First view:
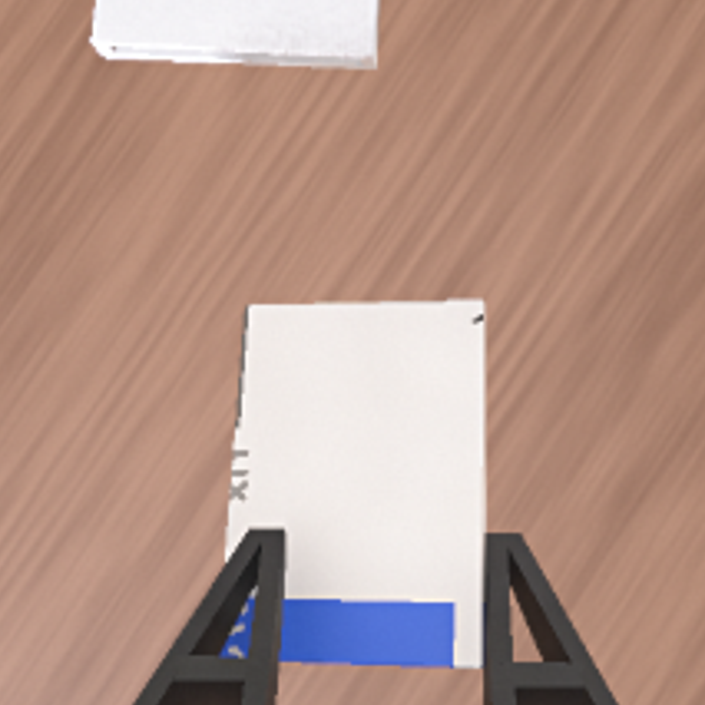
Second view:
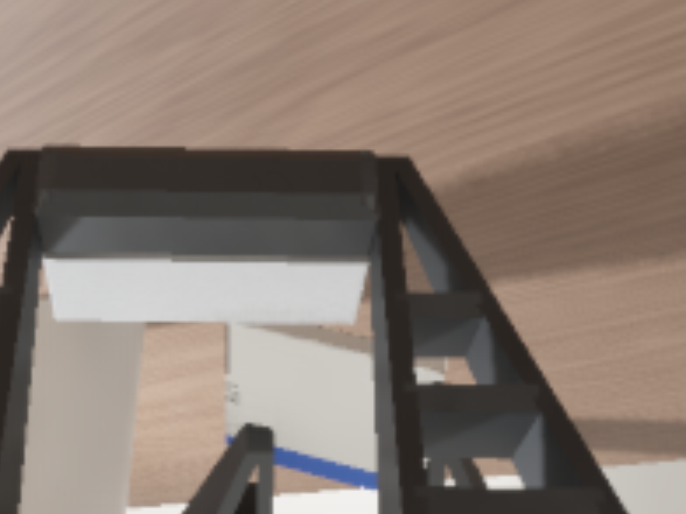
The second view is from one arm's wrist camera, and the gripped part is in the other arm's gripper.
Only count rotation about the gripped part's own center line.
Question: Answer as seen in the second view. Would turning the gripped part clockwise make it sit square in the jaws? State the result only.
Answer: No
